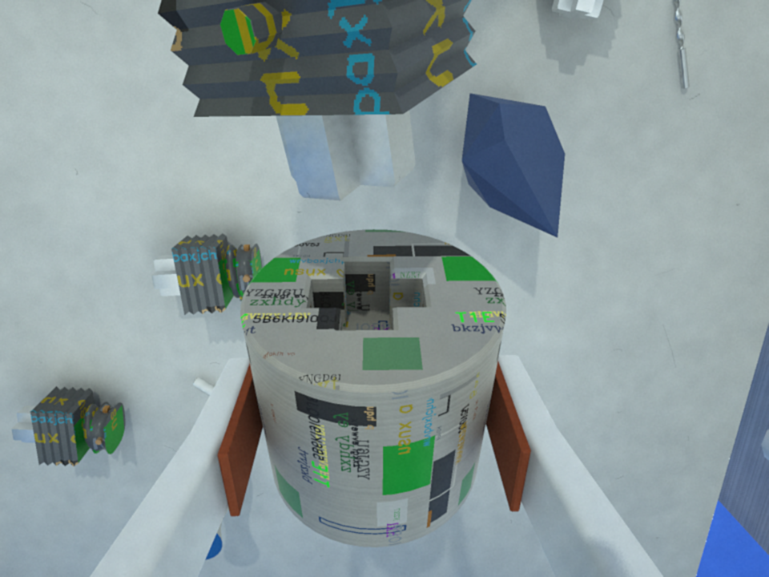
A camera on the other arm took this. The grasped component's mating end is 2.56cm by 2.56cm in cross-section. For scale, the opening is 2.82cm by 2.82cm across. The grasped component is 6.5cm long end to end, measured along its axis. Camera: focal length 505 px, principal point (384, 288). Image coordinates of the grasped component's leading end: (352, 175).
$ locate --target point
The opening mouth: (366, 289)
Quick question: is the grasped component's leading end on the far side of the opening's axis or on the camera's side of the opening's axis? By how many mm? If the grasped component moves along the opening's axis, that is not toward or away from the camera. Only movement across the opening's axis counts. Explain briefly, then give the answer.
Tip at (352, 175), opening at (366, 289)
Gap along the axis ≈ 28.4 mm
Pushed straight in, it lands at (356, 283)
Its miss has a component of 6.3 px away from the camera
Scale that way ≈ 2.37 px/mm
Offset = 6.3 / 2.37 = 2.7 mm
Answer: 2.7 mm to the far side

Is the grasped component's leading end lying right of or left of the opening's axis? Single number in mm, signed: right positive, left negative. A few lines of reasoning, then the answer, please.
Tip at (352, 175), opening at (366, 289)
Gap along the axis ≈ 28.4 mm
Pushed straight in, it lands at (356, 283)
Its miss has a component of 10.1 px left
Scale that way ≈ 4.08 px/mm
Offset = 10.1 / 4.08 = 2.5 mm
Answer: -2.5

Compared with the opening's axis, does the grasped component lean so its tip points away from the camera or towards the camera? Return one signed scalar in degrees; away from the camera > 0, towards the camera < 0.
-3

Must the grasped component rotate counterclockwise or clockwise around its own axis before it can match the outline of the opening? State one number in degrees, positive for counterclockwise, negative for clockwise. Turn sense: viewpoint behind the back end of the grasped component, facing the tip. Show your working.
Across its tip, its midline runs from (307, 173) to (403, 178)
Matched to the opening, that would run from (297, 183) to (409, 167)
So it's rolled about 29° clockwise
Answer: 29

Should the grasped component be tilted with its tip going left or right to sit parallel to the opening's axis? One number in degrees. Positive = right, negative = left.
-9

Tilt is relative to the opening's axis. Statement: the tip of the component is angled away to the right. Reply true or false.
true
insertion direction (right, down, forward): [-0.01, 0.81, 0.59]
